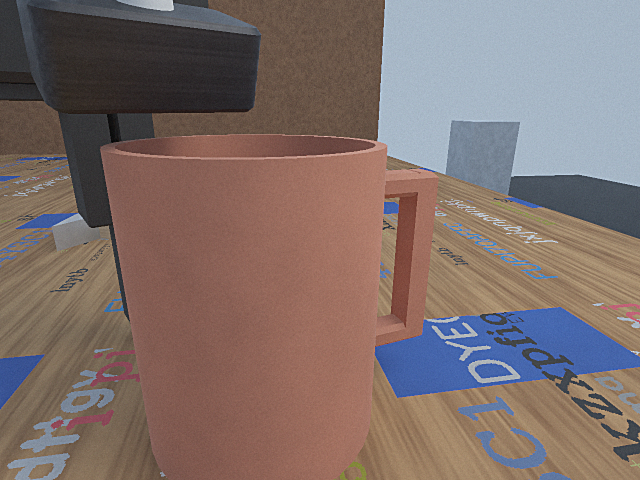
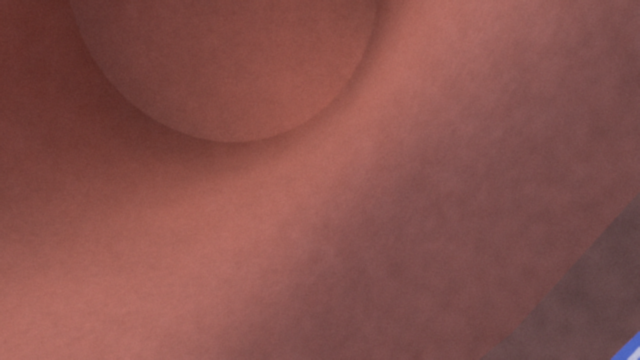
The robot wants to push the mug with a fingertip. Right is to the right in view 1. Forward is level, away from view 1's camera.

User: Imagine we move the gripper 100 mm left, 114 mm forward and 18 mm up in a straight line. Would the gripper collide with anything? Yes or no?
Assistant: No
